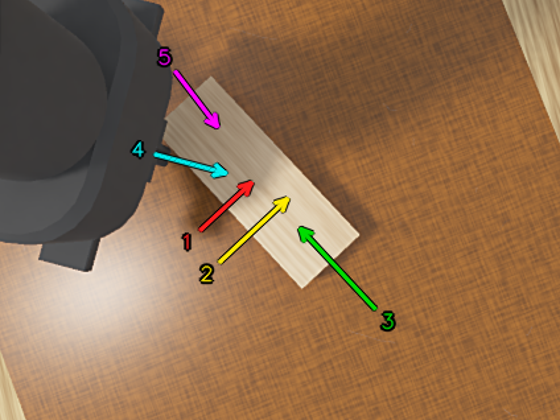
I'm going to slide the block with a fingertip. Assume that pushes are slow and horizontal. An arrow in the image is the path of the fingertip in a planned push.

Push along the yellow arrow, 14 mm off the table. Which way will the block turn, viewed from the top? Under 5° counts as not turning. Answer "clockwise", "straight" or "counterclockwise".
counterclockwise
